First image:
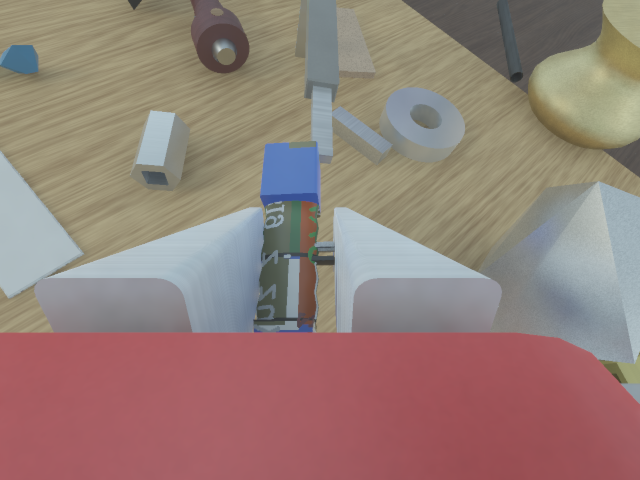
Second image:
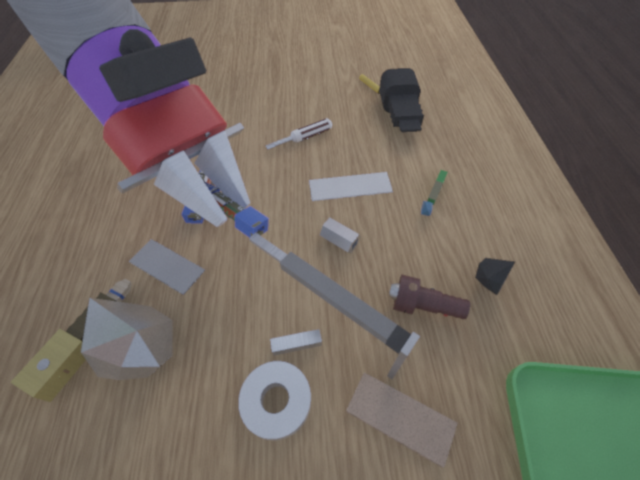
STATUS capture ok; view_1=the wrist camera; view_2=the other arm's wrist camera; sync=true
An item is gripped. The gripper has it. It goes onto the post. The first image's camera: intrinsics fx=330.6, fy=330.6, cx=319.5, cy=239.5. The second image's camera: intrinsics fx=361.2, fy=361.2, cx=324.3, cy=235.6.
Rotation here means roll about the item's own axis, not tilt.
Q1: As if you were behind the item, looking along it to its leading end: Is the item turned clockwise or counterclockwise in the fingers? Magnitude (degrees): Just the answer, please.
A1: 5° counterclockwise

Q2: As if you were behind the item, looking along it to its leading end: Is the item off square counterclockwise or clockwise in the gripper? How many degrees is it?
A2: 5° counterclockwise

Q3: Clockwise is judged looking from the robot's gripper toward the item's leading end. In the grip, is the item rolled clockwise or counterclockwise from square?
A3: counterclockwise
